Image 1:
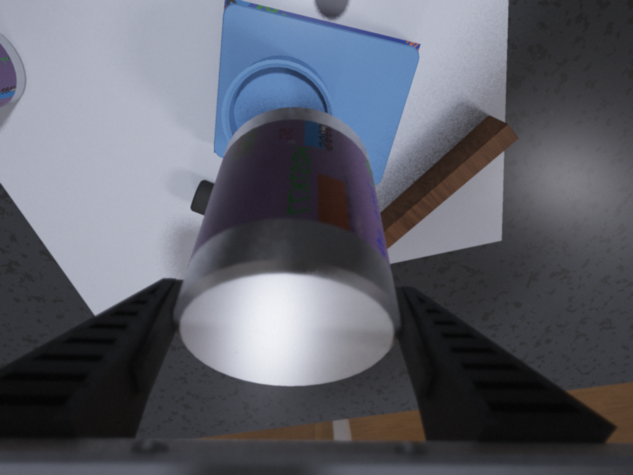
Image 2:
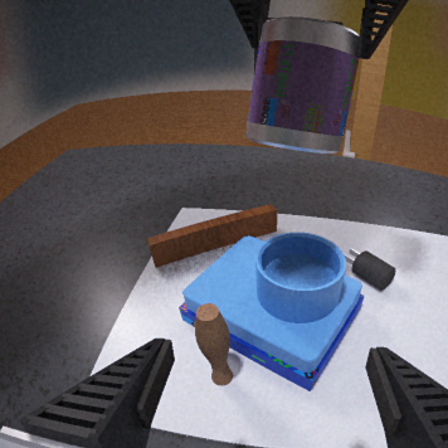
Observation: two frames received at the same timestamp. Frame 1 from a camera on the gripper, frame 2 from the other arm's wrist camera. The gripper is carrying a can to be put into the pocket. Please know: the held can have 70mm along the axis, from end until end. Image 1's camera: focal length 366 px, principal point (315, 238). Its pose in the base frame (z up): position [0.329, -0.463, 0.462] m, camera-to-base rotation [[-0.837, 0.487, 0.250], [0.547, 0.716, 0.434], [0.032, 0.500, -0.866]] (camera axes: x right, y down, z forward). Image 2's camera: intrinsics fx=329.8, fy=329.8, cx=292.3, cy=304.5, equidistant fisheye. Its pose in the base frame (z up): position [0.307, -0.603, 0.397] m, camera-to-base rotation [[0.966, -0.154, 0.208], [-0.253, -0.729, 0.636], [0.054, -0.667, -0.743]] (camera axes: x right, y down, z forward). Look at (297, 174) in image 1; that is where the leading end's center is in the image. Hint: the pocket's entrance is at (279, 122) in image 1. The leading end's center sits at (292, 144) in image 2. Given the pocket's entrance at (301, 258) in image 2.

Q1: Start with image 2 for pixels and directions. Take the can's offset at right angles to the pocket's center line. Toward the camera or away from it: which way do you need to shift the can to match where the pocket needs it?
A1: Toward
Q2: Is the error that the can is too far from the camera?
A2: Yes
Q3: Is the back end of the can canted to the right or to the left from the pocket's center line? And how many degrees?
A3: right, 6°
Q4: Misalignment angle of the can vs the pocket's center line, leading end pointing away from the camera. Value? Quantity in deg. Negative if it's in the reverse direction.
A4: -14
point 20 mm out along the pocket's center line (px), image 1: (276, 130)
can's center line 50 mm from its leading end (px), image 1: (291, 276)
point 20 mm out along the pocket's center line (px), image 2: (303, 235)
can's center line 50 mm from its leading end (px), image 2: (307, 62)
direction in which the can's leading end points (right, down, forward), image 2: [-0.16, 0.81, 0.56]
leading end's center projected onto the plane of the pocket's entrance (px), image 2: (286, 253)
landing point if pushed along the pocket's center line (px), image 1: (298, 124)
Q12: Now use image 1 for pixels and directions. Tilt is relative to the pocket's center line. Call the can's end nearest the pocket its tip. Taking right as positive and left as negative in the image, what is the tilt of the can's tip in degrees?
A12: 2°
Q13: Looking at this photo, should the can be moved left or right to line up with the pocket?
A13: It should be moved left.
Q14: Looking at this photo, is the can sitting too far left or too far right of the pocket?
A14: It's sitting too far right.
